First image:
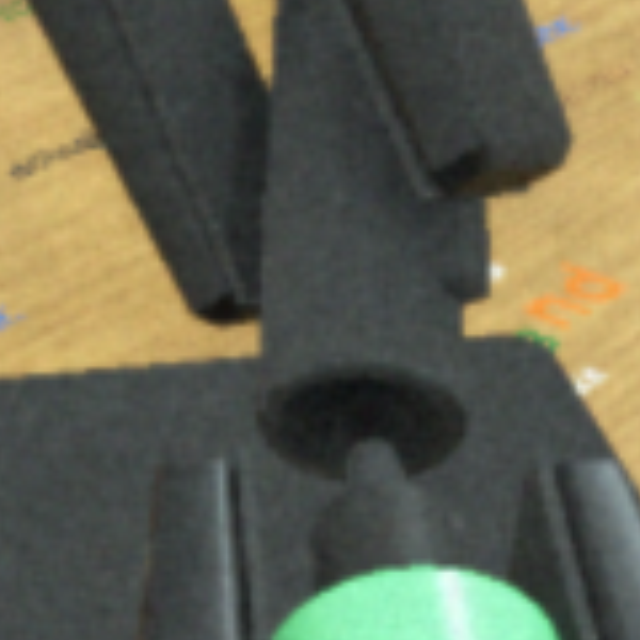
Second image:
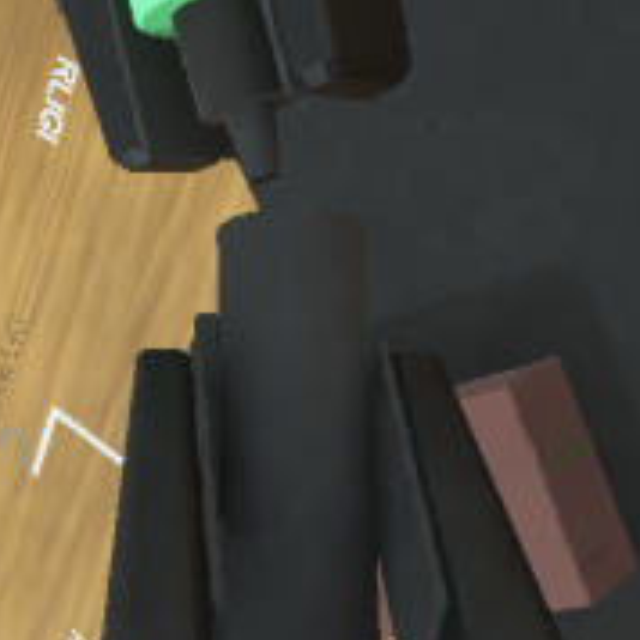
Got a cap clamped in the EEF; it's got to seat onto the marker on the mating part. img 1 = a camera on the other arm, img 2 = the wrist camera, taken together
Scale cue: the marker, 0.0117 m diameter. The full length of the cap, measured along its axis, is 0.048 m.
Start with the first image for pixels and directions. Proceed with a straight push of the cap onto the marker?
Not yet. Swing the cap's back end 8 degrees left and 12 degrees farther from the camera, pivoting on its leading end. Shift the cap 2.0 mm closer to the camera. Then push it straight on.
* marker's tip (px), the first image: (371, 457)
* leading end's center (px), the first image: (360, 426)
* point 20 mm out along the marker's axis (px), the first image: (342, 288)
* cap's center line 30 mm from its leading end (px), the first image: (362, 136)
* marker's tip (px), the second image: (265, 178)
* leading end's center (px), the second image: (289, 228)
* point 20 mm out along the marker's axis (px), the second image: (310, 357)
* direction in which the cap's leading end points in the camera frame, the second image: [0.01, -0.96, 0.28]
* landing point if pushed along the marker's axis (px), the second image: (277, 178)
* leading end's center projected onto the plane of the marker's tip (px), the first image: (369, 478)
